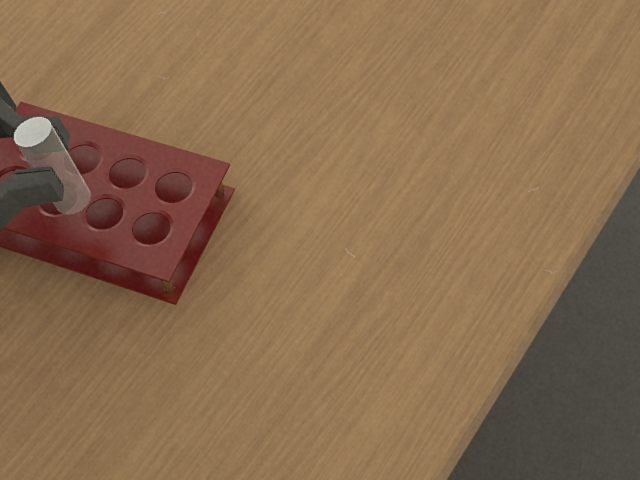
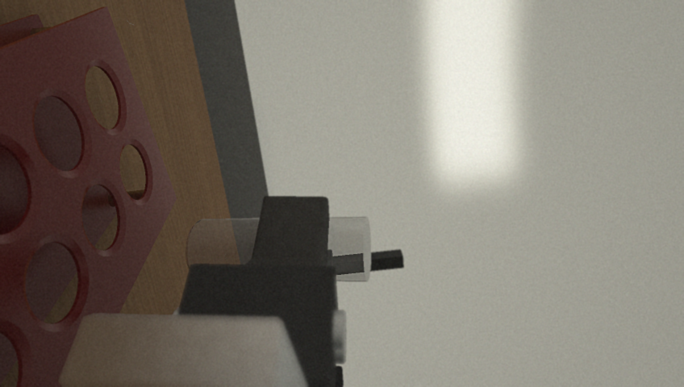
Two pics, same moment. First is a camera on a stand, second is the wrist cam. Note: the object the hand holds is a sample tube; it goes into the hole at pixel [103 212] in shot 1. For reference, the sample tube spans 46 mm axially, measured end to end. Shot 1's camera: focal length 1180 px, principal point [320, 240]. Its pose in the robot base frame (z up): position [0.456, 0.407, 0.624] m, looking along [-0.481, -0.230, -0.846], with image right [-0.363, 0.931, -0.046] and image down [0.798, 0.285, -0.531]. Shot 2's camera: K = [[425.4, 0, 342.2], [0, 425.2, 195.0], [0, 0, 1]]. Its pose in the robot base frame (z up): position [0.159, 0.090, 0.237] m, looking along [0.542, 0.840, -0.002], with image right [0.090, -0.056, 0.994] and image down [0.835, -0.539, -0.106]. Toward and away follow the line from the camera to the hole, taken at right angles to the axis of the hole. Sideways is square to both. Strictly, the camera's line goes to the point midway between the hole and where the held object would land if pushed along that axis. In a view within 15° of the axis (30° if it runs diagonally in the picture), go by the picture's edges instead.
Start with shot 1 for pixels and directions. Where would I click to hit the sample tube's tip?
[74, 201]

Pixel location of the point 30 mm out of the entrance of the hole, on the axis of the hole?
[90, 175]

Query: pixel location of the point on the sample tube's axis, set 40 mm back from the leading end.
[38, 141]

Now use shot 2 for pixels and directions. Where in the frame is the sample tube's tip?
[200, 249]

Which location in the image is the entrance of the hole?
[105, 216]

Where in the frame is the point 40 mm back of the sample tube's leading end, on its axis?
[344, 248]

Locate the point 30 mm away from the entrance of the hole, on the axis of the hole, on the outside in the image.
[217, 204]

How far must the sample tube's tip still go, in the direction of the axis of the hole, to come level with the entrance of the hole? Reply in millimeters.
23 mm

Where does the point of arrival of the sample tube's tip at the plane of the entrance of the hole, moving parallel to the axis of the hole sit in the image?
[115, 258]

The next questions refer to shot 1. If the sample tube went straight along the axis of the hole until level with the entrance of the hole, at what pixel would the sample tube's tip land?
[85, 229]

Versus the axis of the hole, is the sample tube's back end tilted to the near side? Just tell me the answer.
no

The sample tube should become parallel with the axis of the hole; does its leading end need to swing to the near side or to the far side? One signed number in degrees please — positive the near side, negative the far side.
-9

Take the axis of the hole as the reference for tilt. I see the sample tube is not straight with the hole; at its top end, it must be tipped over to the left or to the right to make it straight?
It must be tipped to the right.

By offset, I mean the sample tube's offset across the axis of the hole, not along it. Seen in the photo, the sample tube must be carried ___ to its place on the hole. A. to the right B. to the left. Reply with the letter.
A

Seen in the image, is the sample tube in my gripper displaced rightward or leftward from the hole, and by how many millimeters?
Leftward, 11 mm

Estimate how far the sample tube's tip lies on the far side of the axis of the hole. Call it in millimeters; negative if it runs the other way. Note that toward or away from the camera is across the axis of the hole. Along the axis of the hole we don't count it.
-5

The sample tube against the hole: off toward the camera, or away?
toward the camera

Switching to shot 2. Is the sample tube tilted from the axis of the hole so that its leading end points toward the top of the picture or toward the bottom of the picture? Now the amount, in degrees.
up, 5 deg

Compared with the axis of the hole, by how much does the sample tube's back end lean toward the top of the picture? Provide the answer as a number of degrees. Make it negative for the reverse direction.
-5
